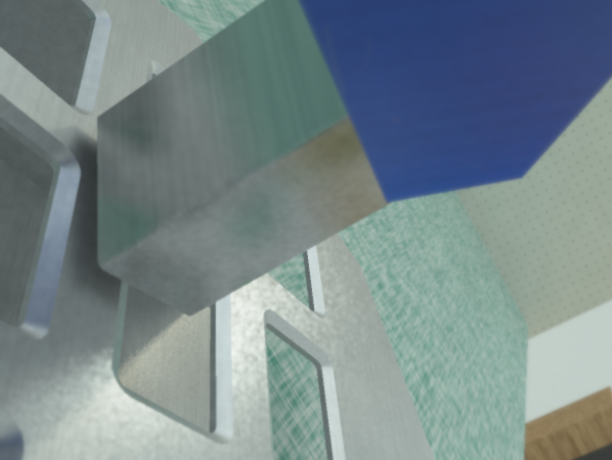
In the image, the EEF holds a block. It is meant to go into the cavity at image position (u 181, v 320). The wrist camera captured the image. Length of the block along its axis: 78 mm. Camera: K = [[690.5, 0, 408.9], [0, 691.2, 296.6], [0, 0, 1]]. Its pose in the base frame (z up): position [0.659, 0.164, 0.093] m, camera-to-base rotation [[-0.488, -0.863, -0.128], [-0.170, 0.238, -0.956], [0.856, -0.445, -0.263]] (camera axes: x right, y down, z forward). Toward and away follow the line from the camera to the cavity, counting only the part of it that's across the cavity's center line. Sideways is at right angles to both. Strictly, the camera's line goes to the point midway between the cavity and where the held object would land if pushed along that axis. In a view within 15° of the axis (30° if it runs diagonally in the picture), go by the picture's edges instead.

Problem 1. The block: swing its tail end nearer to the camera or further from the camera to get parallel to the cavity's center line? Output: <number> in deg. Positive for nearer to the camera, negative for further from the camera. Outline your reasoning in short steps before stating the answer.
If it were straight, the block would be seen about 60° from end-on
It's seen about 60° from end-on
Its tail end leans 60 - 60 = 0°
Answer: 0
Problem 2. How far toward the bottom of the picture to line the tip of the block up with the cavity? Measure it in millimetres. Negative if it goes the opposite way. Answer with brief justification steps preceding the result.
Tip at (143, 215), cavity at (181, 320)
Gap along the axis ≈ 2.0 mm
Pushed straight in, it lands at (132, 222)
Its miss has a component of 109.7 px toward the top of the picture
Scale that way ≈ 7.79 px/mm
Offset = 109.7 / 7.79 = 14.1 mm
Answer: 14.1
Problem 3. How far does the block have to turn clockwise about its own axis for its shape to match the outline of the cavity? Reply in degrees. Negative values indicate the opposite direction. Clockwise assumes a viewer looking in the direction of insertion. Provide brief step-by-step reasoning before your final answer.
Across its tip, its midline runs from (96, 184) to (184, 242)
Matched to the cavity, that would run from (96, 178) to (185, 248)
So it's rolled about 8° anticlockwise
Answer: 8
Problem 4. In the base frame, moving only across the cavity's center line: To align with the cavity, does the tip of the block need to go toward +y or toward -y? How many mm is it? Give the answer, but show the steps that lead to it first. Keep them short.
Move toward the bottom of the picture ≈ 14.1 mm, along [-1.00, -0.09, 0.00]
Move further from the camera ≈ -3.7 mm, along [0.09, -1.00, 0.00]
y: 14.1 × -0.09 + -3.7 × -1.0 = 2.4 mm
Answer: 2.4 mm +y
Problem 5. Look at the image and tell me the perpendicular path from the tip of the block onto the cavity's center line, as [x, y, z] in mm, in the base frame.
[-14.3, 2.4, 0.0]
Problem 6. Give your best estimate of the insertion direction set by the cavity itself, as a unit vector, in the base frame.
[0.00, 0.00, -1.00]
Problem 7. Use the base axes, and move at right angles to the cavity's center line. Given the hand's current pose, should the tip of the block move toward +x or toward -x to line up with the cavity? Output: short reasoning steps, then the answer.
Move toward the bottom of the picture ≈ 14.1 mm, along [-1.00, -0.09, 0.00]
Move further from the camera ≈ -3.7 mm, along [0.09, -1.00, 0.00]
x: 14.1 × -1.0 + -3.7 × 0.09 = -14.4 mm
Answer: -x
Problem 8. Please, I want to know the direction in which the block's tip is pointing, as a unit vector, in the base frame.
[0.00, 0.00, -1.00]
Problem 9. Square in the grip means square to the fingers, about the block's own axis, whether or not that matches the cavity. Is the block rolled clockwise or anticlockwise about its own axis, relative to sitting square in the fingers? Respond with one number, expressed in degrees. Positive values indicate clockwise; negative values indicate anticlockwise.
0
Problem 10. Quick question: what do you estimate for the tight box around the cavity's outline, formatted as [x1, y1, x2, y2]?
[124, 216, 223, 432]
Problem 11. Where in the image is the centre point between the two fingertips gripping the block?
(407, 76)
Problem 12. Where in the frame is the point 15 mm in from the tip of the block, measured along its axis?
(233, 158)
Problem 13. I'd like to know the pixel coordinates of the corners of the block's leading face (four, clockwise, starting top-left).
(96, 114), (178, 176), (192, 319), (96, 267)
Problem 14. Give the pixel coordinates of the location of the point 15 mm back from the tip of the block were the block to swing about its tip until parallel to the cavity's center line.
(233, 158)
